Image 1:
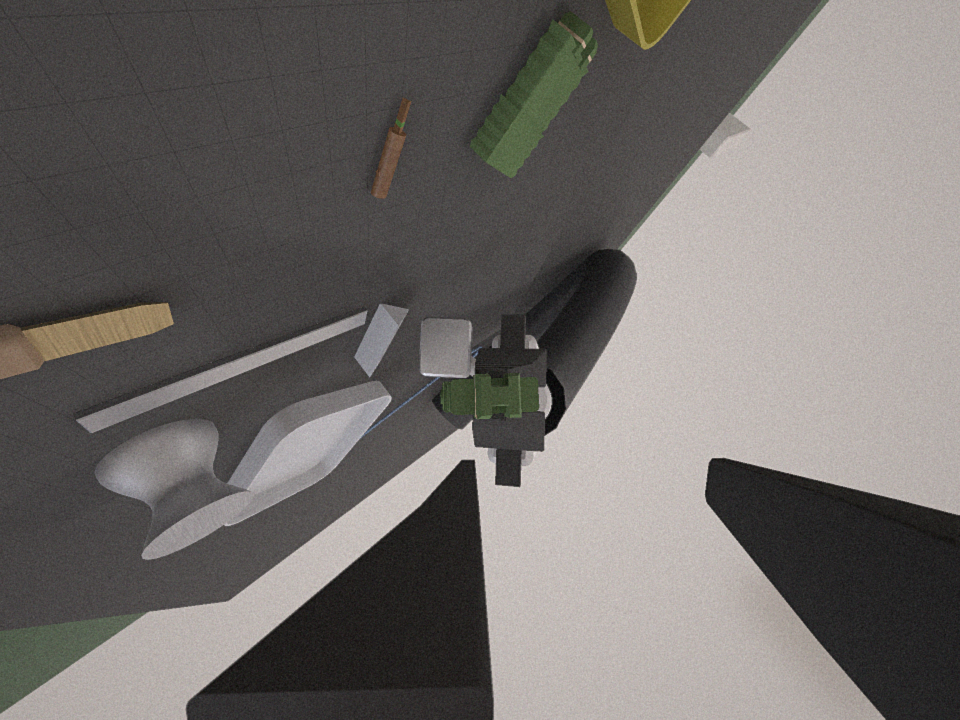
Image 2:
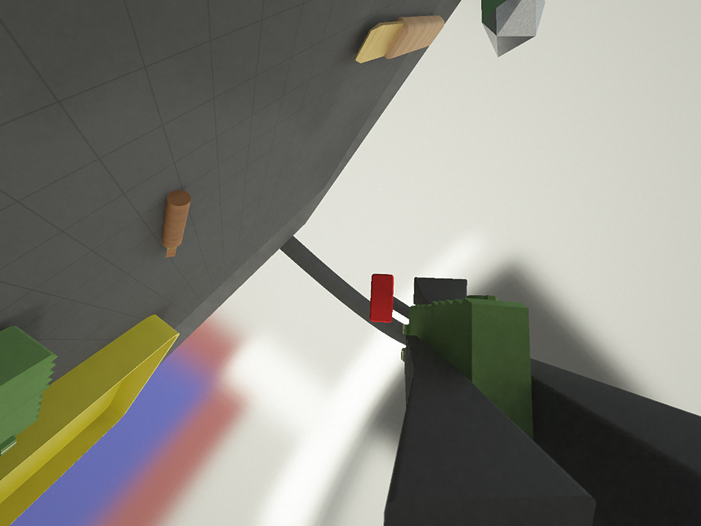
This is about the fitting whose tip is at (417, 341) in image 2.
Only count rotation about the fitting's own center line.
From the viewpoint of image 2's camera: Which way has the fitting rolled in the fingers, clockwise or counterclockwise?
Clockwise
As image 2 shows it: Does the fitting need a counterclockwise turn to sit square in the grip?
Yes
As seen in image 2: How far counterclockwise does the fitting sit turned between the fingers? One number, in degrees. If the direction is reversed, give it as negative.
-4.7
